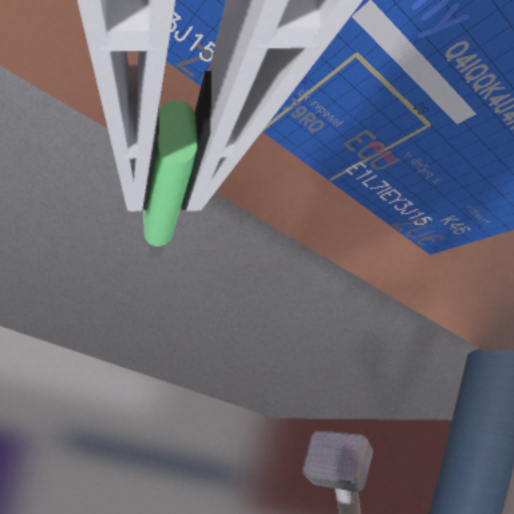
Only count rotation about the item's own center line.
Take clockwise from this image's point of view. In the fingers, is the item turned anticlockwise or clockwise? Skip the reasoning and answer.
Anticlockwise
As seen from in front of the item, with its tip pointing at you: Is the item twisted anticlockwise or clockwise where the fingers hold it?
Clockwise
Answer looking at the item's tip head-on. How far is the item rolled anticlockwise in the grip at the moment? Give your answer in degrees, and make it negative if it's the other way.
-4.2
